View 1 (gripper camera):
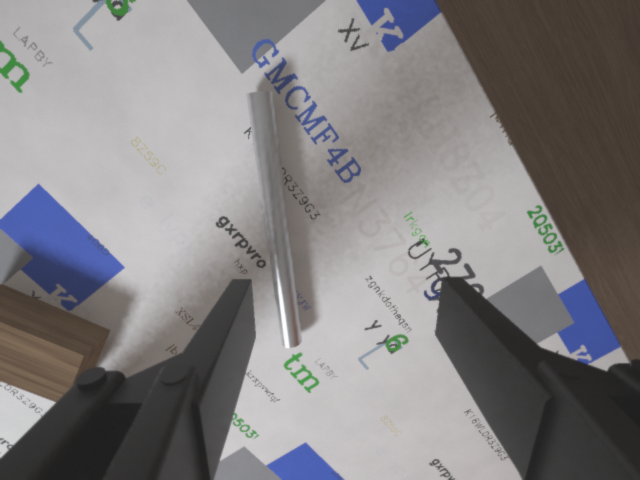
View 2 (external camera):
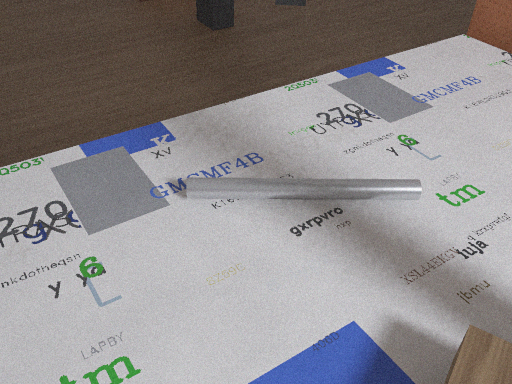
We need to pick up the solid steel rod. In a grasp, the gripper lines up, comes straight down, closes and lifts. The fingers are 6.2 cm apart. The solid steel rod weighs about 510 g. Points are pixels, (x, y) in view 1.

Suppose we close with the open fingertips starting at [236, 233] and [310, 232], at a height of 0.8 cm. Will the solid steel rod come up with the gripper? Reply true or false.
true
